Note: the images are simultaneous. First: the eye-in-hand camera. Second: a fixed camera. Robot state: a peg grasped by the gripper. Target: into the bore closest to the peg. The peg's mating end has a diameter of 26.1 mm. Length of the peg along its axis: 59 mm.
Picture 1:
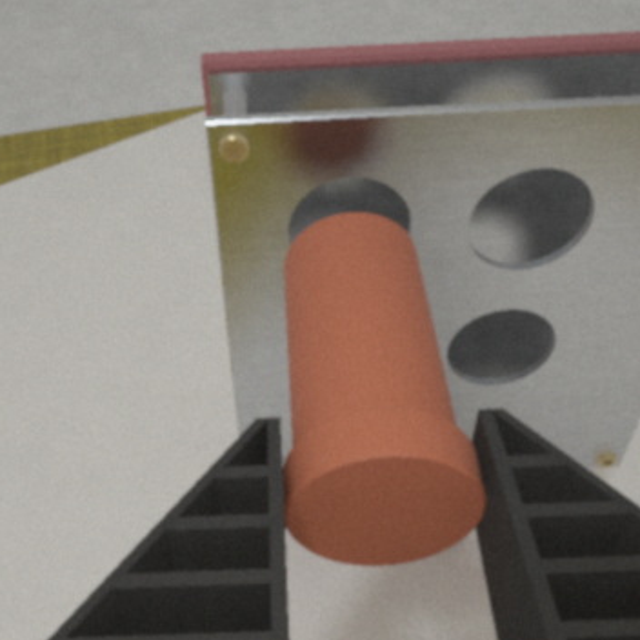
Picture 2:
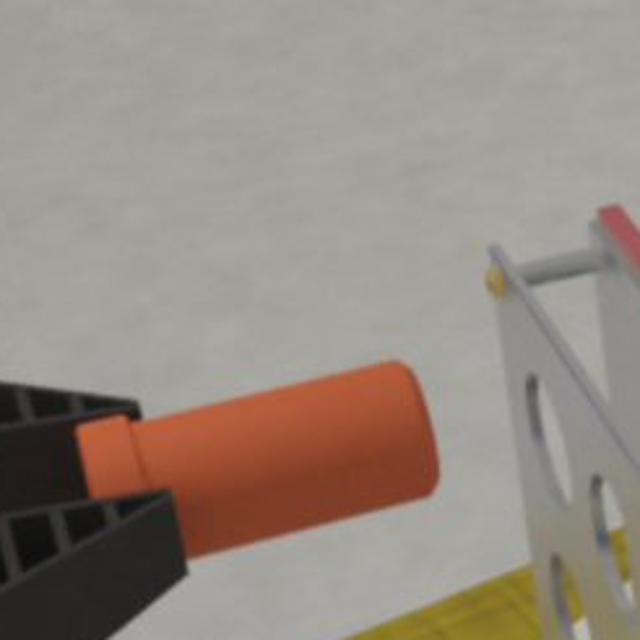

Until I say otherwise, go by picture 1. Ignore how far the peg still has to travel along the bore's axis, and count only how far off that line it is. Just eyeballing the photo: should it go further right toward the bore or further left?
It should go further right.

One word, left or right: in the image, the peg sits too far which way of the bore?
left

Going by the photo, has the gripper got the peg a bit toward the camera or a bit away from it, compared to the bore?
A bit toward the camera, 9.4 mm.

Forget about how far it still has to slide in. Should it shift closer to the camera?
No
